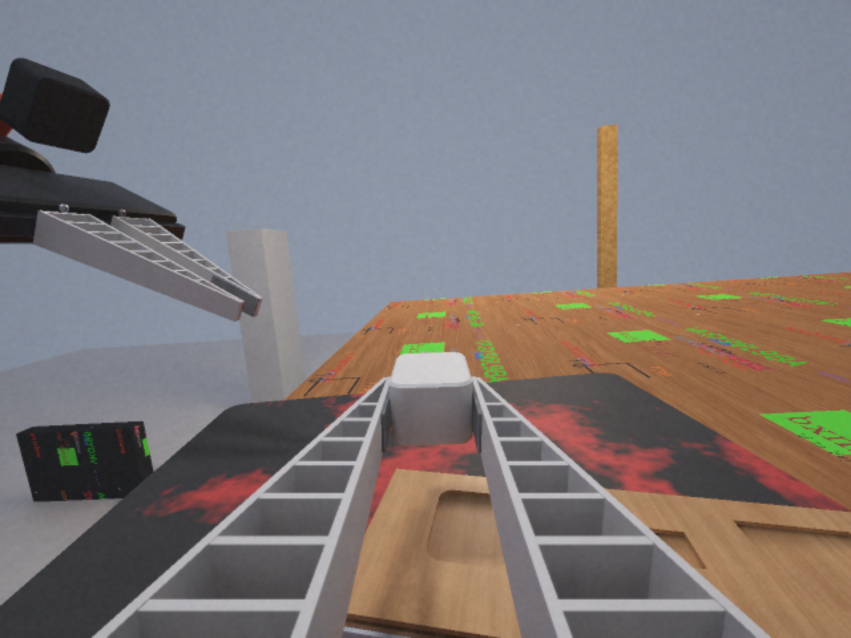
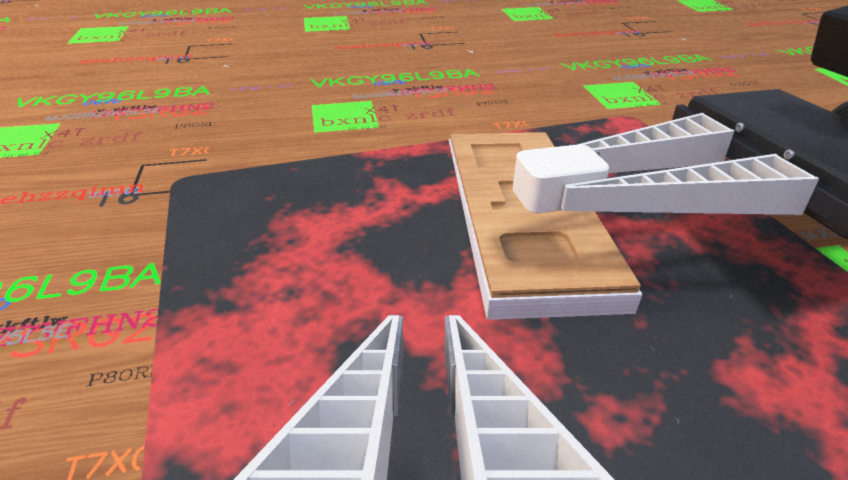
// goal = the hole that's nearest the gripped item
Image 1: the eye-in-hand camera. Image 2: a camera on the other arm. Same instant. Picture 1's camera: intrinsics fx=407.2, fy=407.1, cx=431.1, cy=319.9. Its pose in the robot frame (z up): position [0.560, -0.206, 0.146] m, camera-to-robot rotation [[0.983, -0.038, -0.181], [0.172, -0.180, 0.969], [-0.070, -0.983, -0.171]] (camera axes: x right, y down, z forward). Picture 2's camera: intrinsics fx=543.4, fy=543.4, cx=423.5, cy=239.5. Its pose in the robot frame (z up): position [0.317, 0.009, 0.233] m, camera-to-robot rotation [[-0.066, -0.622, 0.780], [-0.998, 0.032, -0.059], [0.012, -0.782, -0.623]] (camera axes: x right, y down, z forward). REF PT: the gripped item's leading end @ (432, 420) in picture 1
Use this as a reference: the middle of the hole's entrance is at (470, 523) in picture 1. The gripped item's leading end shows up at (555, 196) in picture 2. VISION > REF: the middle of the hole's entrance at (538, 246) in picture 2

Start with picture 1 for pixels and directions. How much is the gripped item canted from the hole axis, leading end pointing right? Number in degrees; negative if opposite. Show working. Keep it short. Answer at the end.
Leading end at (432, 420)
20 mm back along its center line: (430, 367)
If it were straight, that would be at (432, 367)
The difference has a component of 1.8 px left
At about 2.86 px/mm, that's 1.8 / 2.86 = 0.6 mm
Its rear end leans asin(0.6 / 20) = 2° that way, so its leading end points right
=> +2
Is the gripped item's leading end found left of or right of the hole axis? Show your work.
Leading end at (432, 420), hole at (470, 523)
Gap along the axis ≈ 39.7 mm
Pushed straight in, it lands at (432, 519)
Its miss has a component of 38.1 px left
Scale that way ≈ 2.68 px/mm
Offset = 38.1 / 2.68 = 14.2 mm
=> Left
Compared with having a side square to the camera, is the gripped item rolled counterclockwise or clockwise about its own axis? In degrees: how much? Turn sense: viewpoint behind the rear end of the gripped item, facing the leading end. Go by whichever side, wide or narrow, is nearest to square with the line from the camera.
1° clockwise
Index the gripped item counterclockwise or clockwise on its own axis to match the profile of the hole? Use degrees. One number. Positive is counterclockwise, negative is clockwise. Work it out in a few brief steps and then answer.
Across its leading end, its midline runs from (398, 421) to (466, 419)
Matched to the hole, that would run from (399, 419) to (466, 422)
So it's rolled about 10° counterclockwise
=> -10
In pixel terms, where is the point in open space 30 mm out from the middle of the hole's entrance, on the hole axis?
(471, 448)
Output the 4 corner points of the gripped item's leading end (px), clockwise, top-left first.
(401, 402), (462, 400), (471, 444), (393, 446)
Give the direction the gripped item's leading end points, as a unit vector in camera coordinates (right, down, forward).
[0.03, 0.98, 0.18]
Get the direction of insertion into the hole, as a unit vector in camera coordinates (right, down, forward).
[0.00, 0.98, 0.18]
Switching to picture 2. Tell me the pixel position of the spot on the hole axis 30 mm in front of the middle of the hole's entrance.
(545, 198)
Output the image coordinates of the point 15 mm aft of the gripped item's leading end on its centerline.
(560, 169)
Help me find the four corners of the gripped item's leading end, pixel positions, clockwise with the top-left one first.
(511, 188), (578, 179), (602, 205), (530, 214)
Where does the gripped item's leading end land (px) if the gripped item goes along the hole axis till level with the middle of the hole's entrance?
(545, 261)
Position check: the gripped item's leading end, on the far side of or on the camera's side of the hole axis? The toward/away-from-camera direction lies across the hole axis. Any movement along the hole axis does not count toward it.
Camera's side
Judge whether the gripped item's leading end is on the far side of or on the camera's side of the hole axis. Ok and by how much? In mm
13.4 mm to the camera's side
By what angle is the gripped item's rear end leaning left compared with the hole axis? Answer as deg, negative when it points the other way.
-1
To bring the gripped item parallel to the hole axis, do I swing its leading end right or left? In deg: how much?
1° right
